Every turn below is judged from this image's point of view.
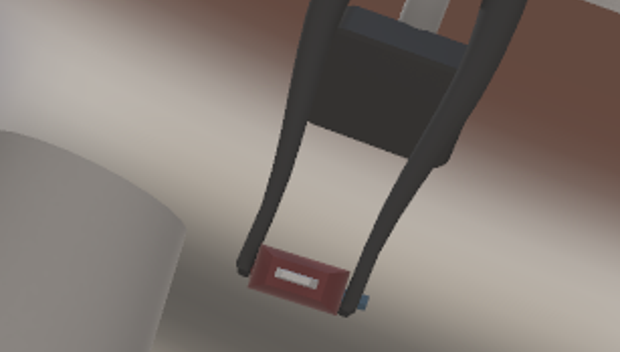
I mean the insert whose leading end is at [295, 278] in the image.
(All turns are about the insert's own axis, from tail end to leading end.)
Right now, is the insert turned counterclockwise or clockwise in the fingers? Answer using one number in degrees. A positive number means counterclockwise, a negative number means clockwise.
4.6
